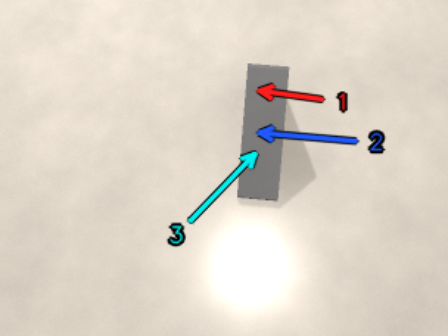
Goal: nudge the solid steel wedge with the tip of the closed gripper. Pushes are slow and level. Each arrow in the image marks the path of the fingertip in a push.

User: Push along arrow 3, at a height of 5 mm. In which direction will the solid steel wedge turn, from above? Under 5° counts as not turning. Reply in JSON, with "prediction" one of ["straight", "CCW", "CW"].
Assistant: {"prediction": "CCW"}
